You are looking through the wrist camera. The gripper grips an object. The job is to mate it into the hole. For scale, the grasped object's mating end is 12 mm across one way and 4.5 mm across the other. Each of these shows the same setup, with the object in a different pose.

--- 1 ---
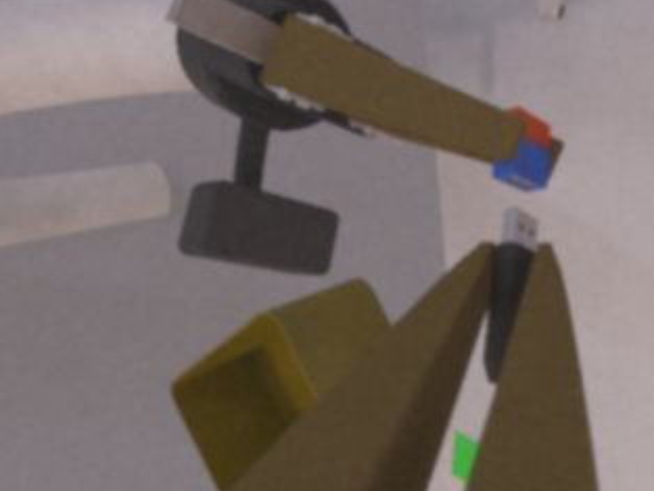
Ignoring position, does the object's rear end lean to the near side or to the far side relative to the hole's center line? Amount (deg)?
8 deg to the near side
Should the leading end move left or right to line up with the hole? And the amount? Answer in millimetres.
1.2 mm left
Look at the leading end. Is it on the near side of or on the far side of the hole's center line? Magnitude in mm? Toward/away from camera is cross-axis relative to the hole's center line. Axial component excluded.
4.5 mm to the near side
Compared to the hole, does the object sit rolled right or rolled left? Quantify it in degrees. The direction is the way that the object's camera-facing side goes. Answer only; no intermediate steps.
2 deg right

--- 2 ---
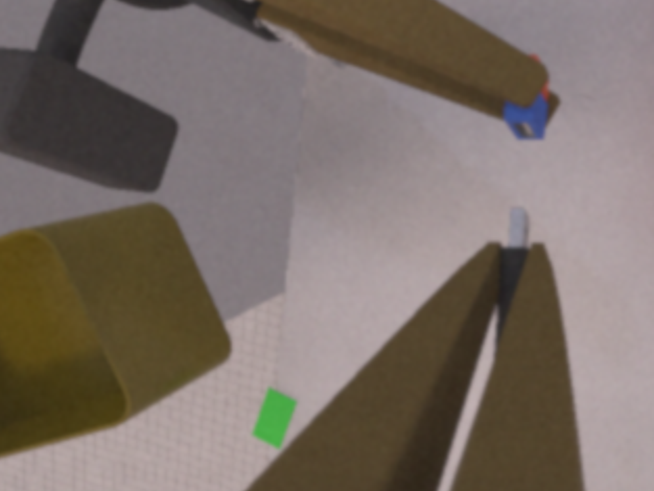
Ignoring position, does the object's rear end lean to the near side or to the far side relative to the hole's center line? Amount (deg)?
0 deg
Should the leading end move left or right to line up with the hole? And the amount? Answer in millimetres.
1.0 mm left
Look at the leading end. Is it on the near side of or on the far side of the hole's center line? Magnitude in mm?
4.9 mm to the near side
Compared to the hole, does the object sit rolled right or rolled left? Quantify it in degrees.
7 deg right

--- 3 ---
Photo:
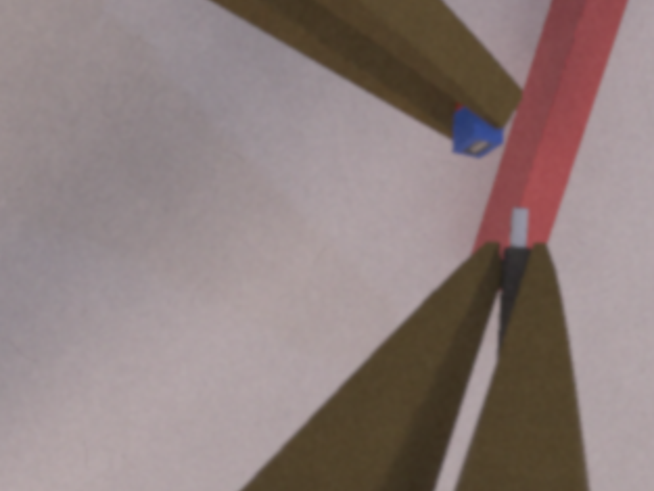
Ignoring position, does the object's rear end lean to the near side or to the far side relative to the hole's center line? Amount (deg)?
0 deg
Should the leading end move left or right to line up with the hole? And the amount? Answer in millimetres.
14.0 mm left
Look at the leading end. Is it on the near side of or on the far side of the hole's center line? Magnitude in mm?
6.3 mm to the far side
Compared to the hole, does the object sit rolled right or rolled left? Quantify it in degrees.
24 deg left

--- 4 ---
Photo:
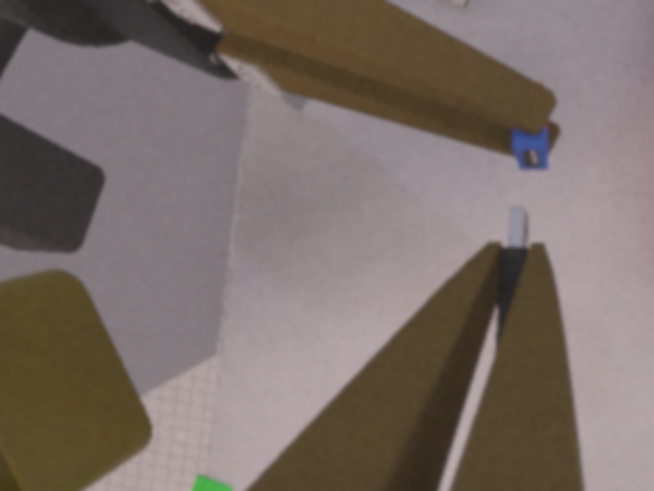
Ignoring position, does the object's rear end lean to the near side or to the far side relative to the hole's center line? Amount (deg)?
5 deg to the far side
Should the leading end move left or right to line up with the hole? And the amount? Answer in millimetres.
3.4 mm right
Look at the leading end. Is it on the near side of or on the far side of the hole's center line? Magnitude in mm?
1.9 mm to the far side
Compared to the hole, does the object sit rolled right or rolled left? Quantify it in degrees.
0 deg

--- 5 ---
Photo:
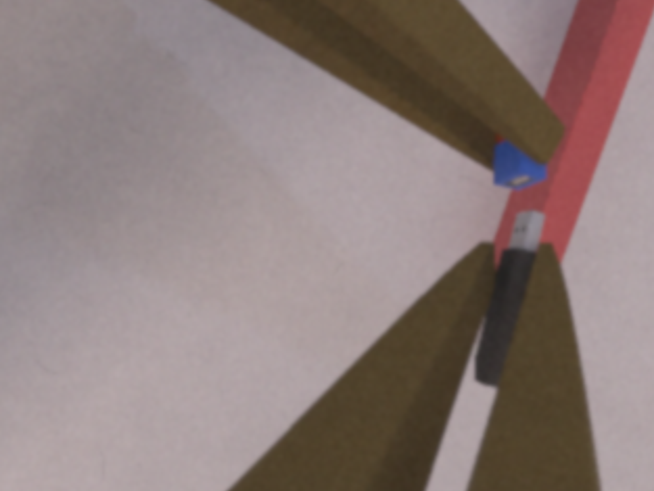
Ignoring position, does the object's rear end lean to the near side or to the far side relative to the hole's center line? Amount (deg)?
3 deg to the far side
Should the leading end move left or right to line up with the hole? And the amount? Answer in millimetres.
4.3 mm left
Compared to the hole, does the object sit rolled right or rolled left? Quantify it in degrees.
6 deg left

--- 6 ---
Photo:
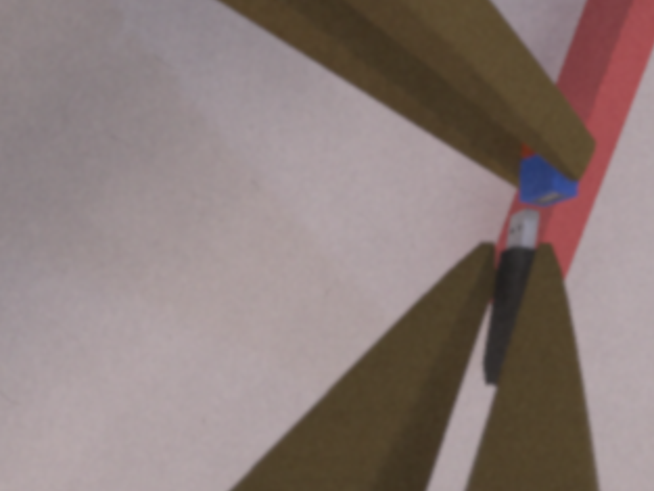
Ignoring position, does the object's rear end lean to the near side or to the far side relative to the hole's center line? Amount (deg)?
1 deg to the near side
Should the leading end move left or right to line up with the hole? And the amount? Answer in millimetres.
6.7 mm right
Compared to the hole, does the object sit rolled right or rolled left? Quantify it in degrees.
10 deg left

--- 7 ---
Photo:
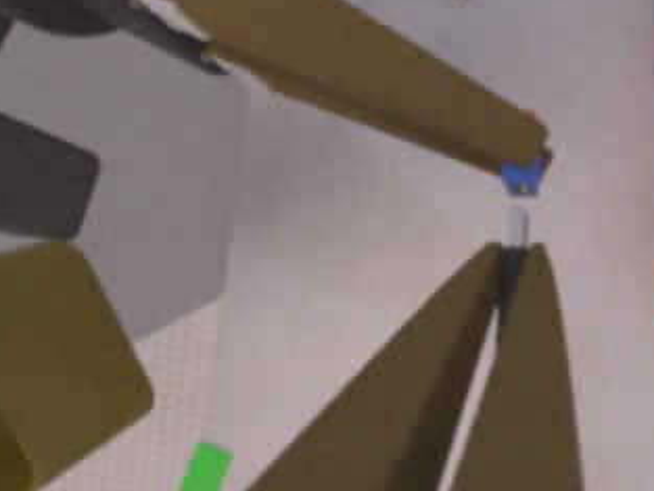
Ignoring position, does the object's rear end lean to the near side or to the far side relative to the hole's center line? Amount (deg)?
0 deg
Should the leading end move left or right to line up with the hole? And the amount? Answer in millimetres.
0.0 mm
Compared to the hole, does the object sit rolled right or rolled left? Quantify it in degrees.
0 deg

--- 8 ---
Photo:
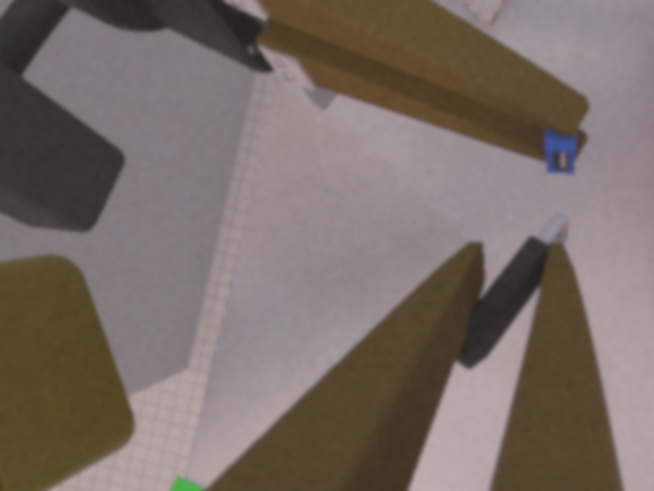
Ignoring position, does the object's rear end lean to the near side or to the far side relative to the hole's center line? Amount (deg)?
8 deg to the near side
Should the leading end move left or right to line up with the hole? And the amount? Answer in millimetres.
1.7 mm left
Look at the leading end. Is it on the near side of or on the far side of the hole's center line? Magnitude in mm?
1.9 mm to the far side
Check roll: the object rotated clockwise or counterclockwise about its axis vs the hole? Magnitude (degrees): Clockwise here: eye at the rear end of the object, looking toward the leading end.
3 deg counterclockwise
